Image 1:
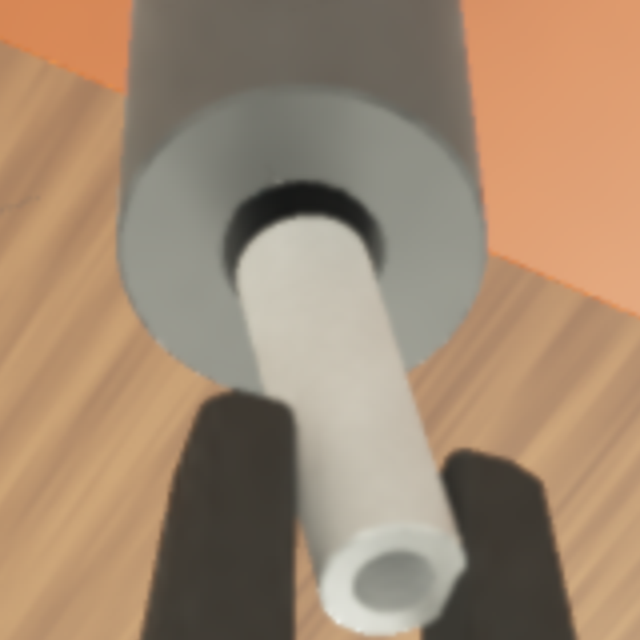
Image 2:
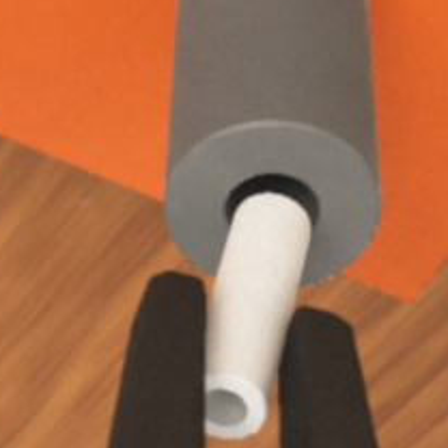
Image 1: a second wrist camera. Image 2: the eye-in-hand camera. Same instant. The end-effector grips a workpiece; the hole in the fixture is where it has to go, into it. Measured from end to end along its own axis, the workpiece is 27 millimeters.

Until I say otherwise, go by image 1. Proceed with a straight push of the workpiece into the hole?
Not yet. Swing the workpiece's tail end 9° left and 4° towards the camera, pivoting on its tip. Then push it straight in.
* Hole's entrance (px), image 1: (302, 251)
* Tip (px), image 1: (303, 272)
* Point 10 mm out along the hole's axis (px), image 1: (304, 347)
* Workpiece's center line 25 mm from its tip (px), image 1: (385, 554)
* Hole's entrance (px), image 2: (272, 211)
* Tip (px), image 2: (272, 226)
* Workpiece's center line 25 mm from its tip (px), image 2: (227, 391)
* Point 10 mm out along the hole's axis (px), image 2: (272, 278)
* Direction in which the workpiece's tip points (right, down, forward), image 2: [0.17, -0.65, 0.74]
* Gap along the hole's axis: 2 mm
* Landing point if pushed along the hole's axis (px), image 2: (272, 211)
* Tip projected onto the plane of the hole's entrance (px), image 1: (302, 251)
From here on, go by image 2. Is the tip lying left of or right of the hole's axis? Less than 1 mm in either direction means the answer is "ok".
ok
